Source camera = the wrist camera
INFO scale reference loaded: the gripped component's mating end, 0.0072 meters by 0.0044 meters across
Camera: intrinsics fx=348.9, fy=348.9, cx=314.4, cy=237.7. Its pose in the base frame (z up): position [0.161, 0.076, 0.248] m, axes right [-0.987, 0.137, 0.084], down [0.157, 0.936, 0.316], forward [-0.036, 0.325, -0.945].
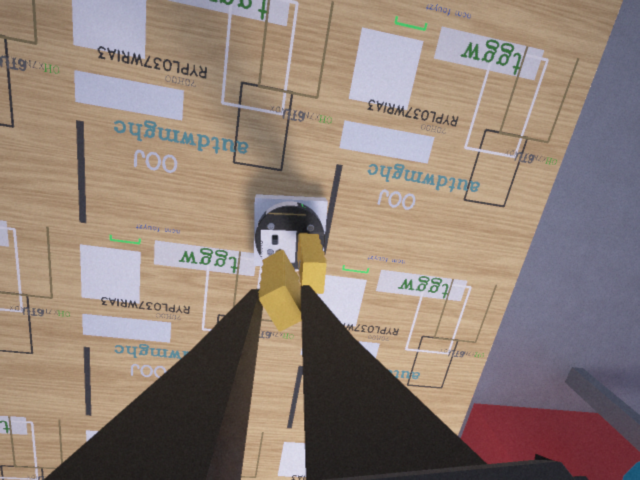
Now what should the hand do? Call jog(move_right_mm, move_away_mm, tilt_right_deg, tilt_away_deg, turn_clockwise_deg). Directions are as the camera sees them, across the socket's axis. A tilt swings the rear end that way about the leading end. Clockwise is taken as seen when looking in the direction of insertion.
jog(-3.9, -0.3, -1, 3, 30)

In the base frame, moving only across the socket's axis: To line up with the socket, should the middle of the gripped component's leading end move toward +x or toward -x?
+x

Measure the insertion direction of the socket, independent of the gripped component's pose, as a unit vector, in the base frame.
[0.00, 0.00, -1.00]

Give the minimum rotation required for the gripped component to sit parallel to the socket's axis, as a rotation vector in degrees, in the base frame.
[-3, 2, 0]

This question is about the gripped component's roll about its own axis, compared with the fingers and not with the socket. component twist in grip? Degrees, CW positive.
-23°
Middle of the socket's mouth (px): (274, 239)
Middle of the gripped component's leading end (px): (280, 254)
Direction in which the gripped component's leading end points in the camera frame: [-0.10, -0.27, 0.96]
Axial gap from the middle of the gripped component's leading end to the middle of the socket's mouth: 26.4 mm
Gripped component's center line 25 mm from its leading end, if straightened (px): (279, 271)
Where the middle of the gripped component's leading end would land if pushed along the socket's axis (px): (280, 240)
